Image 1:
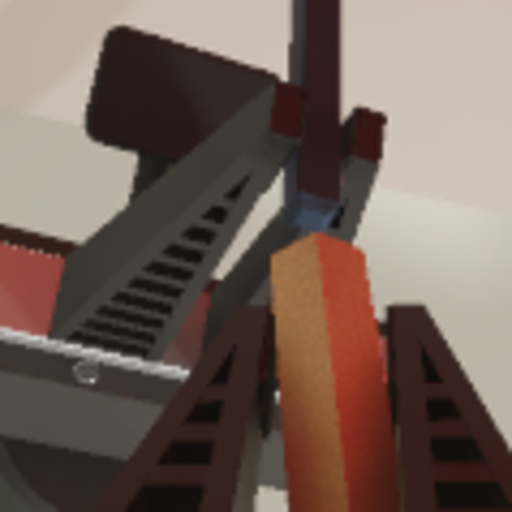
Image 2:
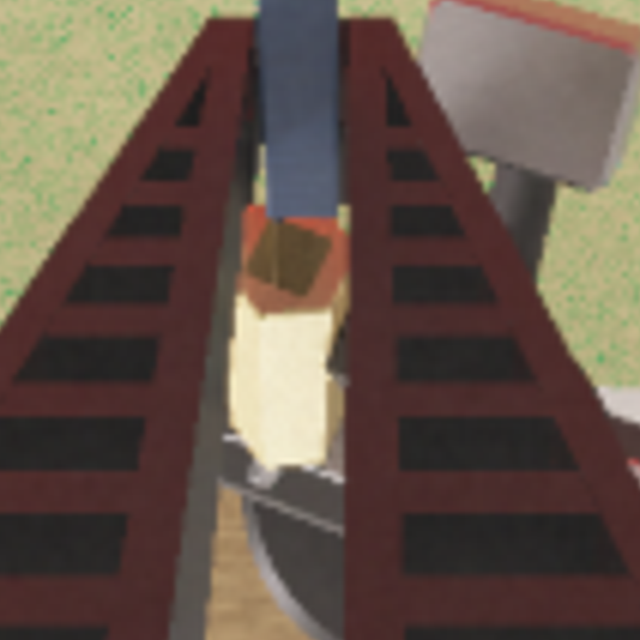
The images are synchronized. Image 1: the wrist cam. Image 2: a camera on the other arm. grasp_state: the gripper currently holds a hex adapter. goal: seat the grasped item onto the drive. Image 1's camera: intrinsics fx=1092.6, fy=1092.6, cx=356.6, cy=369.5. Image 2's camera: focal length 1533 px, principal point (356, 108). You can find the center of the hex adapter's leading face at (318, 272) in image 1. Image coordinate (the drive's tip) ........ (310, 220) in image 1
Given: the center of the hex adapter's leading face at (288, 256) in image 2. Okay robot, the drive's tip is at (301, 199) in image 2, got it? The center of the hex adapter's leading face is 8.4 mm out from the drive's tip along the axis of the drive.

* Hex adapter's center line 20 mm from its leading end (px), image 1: (331, 383)
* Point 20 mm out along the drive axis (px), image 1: (306, 342)
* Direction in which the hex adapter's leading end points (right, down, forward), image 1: [-0.10, -0.71, 0.70]
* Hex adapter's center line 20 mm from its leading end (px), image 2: (289, 335)
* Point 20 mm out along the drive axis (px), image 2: (304, 323)
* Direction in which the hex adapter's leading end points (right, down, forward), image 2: [0.04, -0.50, -0.86]
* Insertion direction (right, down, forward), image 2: [0.01, -0.67, -0.75]
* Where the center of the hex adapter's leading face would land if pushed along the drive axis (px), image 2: (286, 201)
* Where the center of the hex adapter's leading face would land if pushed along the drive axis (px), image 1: (319, 223)
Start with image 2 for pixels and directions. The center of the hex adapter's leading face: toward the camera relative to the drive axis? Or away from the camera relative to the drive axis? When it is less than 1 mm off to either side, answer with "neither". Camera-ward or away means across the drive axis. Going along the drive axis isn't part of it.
neither
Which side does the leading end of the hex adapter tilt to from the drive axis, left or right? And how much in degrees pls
Right, 1 degree
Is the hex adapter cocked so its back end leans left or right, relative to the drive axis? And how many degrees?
Left, 1 degree
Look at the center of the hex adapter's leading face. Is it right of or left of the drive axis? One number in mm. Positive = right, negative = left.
-1.4
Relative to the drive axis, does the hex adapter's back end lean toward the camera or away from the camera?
Away
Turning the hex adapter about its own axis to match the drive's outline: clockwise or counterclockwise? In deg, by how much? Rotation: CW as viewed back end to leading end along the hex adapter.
Clockwise, 26 degrees
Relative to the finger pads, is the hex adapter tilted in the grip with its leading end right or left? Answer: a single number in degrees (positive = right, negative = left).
6
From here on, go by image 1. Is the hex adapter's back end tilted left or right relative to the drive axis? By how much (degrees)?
Right, 5 degrees
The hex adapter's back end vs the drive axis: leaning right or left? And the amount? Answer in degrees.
Right, 5 degrees
